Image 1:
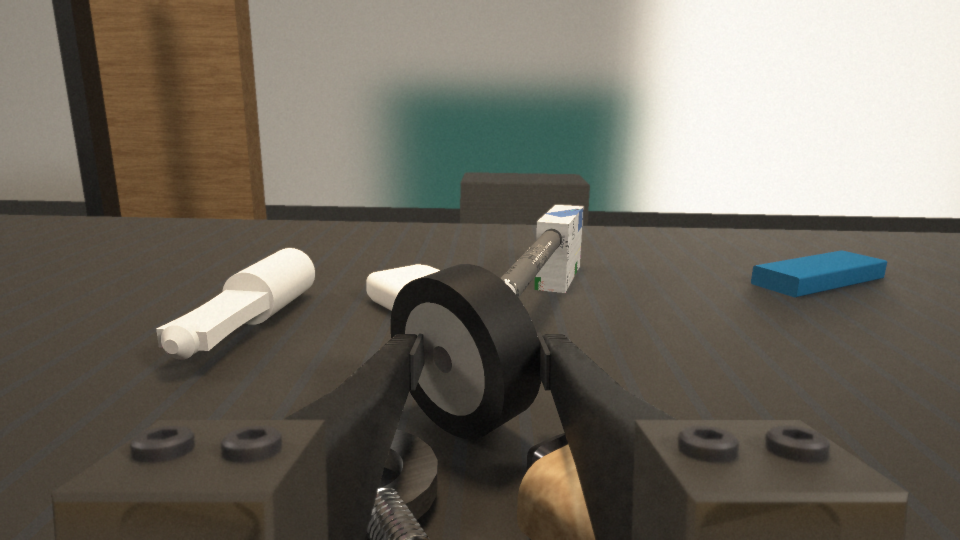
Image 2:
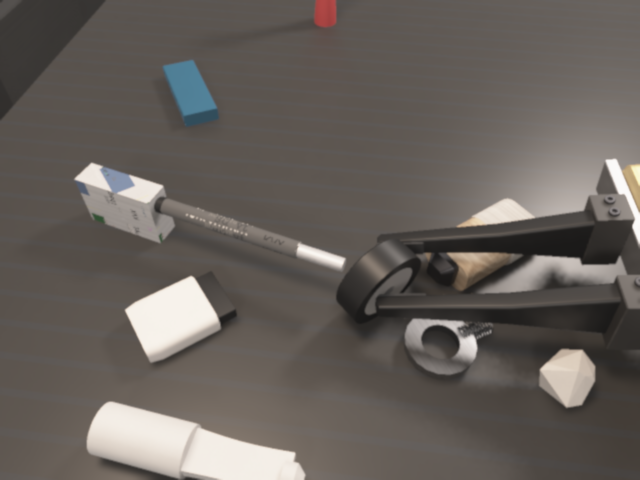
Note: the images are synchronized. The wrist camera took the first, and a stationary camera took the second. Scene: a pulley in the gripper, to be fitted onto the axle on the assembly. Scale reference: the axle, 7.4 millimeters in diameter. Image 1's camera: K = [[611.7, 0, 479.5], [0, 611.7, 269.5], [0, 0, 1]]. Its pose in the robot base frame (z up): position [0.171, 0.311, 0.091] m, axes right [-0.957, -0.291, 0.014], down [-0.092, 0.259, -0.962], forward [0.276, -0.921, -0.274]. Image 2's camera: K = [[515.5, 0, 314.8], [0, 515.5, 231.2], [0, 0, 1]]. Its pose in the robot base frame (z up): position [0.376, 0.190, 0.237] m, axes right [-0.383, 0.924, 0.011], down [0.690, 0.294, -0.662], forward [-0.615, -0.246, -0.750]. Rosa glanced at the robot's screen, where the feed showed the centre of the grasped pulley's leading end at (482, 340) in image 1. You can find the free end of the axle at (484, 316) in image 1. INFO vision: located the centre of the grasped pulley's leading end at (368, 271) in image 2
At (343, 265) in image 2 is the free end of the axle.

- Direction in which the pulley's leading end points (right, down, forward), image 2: [-0.63, -0.64, 0.45]
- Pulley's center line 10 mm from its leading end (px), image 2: (381, 284)
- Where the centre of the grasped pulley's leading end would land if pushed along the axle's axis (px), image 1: (494, 325)
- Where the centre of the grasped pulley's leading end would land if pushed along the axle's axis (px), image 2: (345, 263)
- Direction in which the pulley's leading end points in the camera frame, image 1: [0.71, -0.26, 0.66]
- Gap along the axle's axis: 12.7 mm
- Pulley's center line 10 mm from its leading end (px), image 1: (456, 352)
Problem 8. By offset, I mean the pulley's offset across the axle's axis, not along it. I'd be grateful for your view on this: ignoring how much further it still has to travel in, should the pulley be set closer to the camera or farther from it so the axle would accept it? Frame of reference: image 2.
closer
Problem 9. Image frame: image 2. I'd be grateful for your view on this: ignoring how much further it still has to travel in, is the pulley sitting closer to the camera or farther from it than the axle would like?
farther
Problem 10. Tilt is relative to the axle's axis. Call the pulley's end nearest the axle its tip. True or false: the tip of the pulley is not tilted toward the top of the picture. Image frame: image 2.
False
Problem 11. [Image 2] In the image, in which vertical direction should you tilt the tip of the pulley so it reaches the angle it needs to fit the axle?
Down
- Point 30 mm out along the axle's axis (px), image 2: (399, 283)
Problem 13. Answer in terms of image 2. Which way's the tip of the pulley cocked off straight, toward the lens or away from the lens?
Away
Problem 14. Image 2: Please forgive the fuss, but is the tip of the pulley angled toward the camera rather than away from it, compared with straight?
No
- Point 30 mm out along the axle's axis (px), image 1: (451, 354)
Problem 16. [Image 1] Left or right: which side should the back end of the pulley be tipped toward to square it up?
Right
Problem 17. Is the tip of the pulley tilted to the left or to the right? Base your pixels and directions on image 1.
The tip is tilted to the right.
